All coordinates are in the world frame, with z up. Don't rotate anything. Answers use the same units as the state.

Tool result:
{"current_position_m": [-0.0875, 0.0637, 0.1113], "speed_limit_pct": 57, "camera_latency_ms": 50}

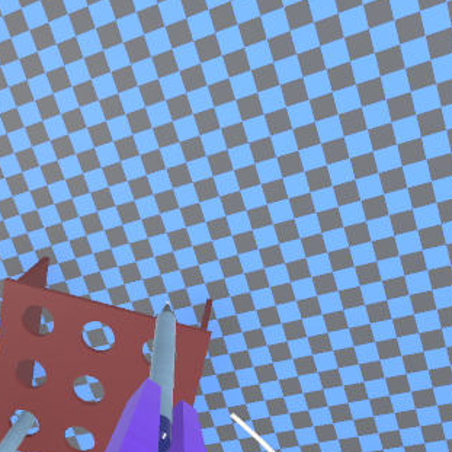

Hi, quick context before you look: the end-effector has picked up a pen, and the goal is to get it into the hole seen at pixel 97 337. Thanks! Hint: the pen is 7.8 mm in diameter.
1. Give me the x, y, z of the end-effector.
[-0.0875, 0.0637, 0.1113]

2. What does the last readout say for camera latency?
50 ms

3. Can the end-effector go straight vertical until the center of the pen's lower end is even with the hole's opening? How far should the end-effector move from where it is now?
[0.0000, 0.0000, -0.0013]
